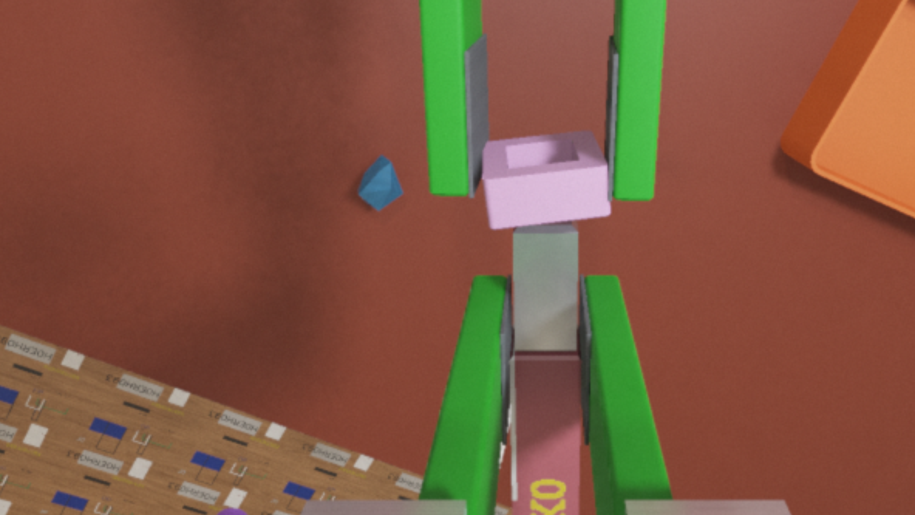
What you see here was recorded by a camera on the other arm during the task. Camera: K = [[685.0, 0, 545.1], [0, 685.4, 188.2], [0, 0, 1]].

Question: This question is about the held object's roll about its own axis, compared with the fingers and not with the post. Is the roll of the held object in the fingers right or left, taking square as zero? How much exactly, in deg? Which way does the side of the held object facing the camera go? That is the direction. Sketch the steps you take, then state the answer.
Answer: Across its leading end, its midline runs from (489, 206) to (602, 193)
Square in the fingers, that would run from (489, 204) to (602, 196)
So it's rolled about 7° right
Answer: 7° right

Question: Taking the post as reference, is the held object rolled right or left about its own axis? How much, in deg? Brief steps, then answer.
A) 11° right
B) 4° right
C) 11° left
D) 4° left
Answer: Across its leading end, its midline runs from (489, 206) to (602, 193)
Matched to the post, that would run from (489, 205) to (602, 195)
So it's rolled about 4° right
Answer: B

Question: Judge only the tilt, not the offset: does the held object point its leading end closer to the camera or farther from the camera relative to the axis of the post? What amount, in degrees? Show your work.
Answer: If it were straight, the held object would be seen about 71° from end-on
It's seen about 67° from end-on
Its back end leans 71 - 67 = 4° closer to the camera, so its leading end points farther from the camera
Answer: 4° farther

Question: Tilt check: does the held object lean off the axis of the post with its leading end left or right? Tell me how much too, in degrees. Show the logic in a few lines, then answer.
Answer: Leading end at (546, 200)
10 mm back along its center line: (540, 148)
If it were straight, that would be at (546, 146)
The difference has a component of 5.4 px left
At about 5.67 px/mm, that's 5.4 / 5.67 = 1.0 mm
Its back end leans asin(1.0 / 10) = 6° that way, so its leading end points right
Answer: 6° right

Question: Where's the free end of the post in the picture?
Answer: (545, 215)

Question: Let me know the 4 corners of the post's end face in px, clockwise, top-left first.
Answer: (520, 207), (570, 207), (572, 225), (519, 225)

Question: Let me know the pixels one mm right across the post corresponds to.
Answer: 5.5

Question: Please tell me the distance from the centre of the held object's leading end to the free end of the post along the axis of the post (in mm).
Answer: 3.1

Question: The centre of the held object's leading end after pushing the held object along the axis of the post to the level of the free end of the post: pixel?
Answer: (546, 216)
